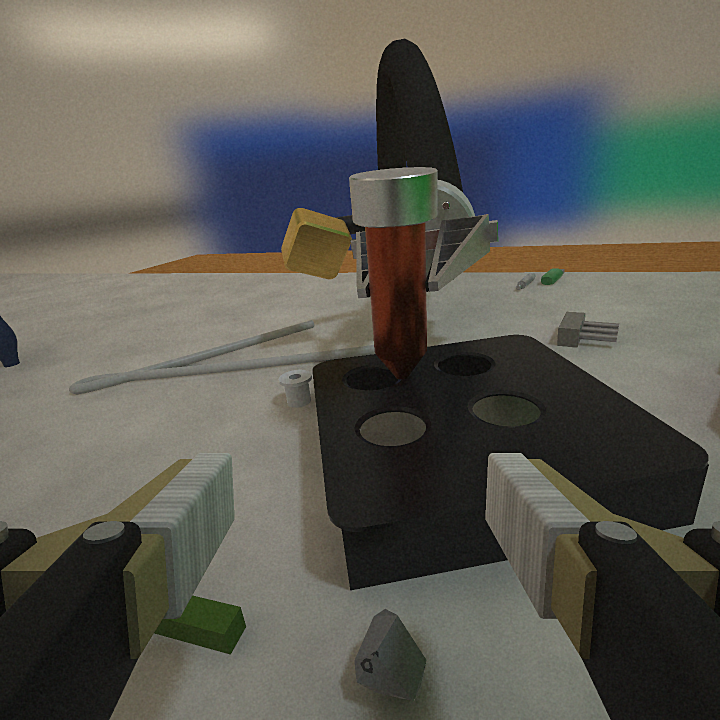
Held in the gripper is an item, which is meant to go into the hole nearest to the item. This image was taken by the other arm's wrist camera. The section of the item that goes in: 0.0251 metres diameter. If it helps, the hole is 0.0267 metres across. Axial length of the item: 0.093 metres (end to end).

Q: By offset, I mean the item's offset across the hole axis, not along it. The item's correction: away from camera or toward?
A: Away from the camera.
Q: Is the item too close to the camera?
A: Yes.
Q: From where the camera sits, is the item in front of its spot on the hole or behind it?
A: in front
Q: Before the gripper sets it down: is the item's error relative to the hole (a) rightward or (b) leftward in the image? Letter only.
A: a
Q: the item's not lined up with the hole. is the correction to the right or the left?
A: to the left
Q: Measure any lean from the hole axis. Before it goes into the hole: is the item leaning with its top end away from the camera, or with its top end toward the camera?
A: toward
